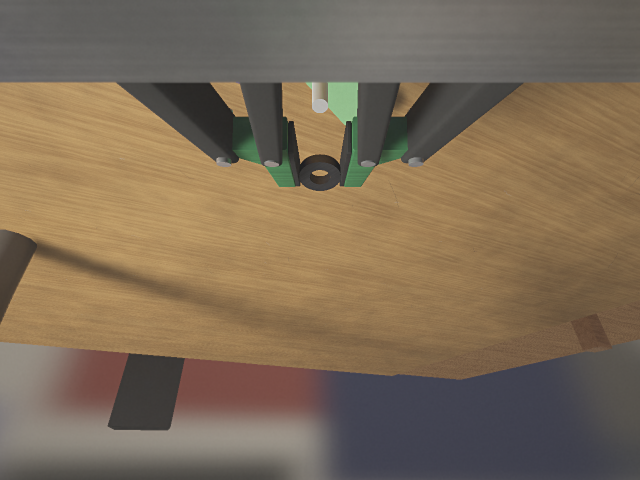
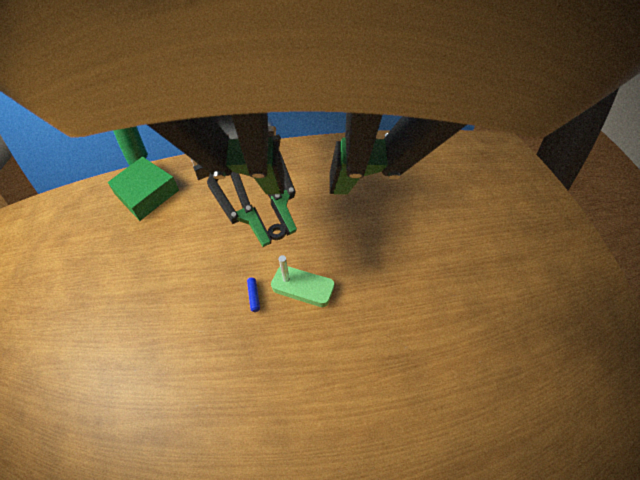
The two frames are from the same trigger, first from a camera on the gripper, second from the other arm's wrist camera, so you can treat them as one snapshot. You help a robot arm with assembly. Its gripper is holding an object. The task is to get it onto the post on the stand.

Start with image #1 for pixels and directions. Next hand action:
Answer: It's lined up and straight, so slide it straight on.
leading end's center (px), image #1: (320, 169)
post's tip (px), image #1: (319, 106)
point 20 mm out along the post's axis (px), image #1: (319, 134)
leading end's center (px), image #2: (277, 233)
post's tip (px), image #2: (282, 258)
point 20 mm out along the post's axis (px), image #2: (279, 246)
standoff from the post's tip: 0.0407 m
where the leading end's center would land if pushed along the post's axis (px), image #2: (282, 258)
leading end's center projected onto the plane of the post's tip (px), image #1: (320, 106)
